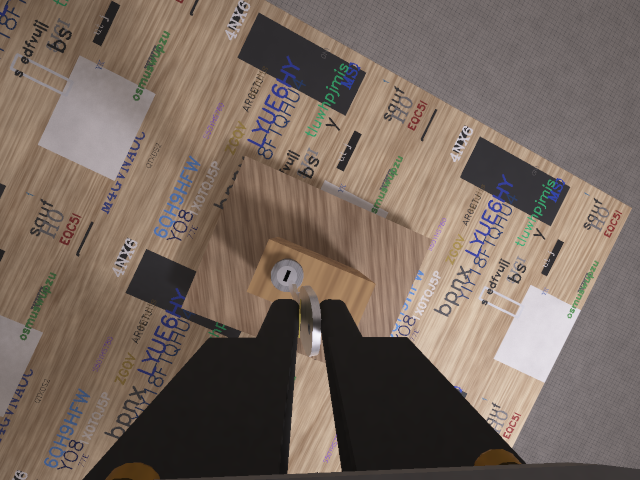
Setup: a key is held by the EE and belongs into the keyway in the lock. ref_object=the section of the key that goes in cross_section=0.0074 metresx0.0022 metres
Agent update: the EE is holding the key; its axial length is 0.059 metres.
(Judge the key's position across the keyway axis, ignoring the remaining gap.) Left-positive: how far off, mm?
-3 mm
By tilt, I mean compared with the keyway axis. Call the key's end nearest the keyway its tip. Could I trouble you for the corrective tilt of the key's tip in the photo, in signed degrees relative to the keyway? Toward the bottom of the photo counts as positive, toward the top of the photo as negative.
+6.8°
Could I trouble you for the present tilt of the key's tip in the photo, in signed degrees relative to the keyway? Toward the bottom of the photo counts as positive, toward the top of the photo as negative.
-6.8°
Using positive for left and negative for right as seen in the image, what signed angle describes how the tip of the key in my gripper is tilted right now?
13.3°
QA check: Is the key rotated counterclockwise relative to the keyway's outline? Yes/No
Yes
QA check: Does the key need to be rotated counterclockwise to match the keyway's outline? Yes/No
No
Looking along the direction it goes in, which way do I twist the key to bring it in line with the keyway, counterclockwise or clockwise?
Twist it 21.7° clockwise.
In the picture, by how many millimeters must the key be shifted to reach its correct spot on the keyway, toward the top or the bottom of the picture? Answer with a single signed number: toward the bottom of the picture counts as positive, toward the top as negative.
-2 mm
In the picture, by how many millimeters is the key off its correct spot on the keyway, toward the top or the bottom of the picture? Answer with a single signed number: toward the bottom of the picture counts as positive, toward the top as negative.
+2 mm
